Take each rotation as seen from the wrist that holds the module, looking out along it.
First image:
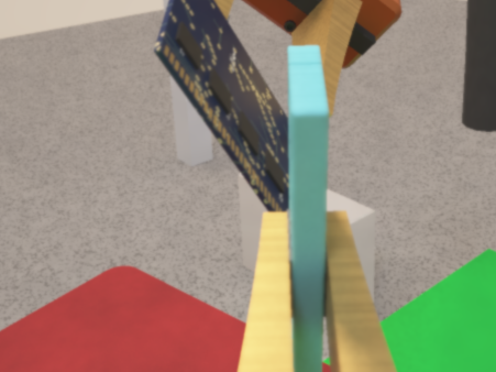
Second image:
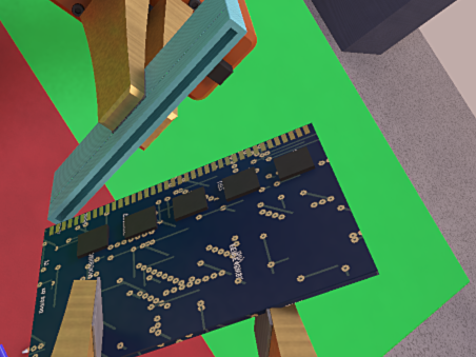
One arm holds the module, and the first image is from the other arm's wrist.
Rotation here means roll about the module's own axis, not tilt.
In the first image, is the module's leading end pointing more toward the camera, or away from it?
Toward
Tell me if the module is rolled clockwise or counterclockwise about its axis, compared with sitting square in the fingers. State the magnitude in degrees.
25° counterclockwise
